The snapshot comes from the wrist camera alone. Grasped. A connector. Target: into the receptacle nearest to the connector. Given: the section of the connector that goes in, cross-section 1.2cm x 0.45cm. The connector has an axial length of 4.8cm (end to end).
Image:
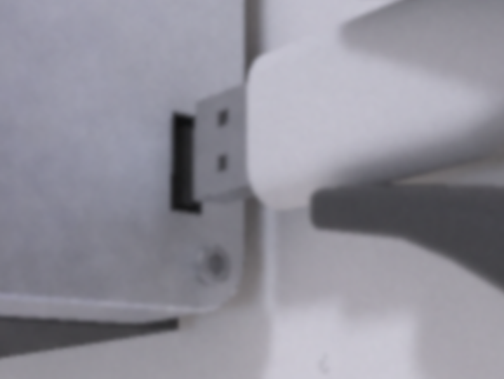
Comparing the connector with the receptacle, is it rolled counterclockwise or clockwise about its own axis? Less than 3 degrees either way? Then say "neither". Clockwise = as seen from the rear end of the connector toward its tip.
neither
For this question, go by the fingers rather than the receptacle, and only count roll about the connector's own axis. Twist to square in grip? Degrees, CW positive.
-11°
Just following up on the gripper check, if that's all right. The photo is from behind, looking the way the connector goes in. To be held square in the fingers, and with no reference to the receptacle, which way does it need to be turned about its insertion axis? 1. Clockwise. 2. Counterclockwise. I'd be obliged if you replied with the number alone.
2
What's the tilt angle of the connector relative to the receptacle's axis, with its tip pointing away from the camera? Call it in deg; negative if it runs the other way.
0
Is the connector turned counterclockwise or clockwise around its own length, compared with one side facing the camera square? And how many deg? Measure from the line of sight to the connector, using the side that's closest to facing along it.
Clockwise, 24 degrees
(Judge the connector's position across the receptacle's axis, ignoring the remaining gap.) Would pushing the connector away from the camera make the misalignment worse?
Yes
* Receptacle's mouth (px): (187, 163)
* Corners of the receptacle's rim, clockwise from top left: (171, 110), (203, 117), (202, 215), (169, 211)
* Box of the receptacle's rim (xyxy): [169, 110, 203, 215]
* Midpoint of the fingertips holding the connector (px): (354, 90)
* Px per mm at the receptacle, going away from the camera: 6.8
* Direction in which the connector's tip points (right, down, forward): [-0.71, 0.21, 0.68]
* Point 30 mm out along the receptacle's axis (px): (360, 105)
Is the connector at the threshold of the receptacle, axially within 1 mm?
No
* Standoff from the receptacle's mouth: 3 mm
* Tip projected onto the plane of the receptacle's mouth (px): (196, 157)
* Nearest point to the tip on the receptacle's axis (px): (199, 158)
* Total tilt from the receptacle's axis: 0 degrees
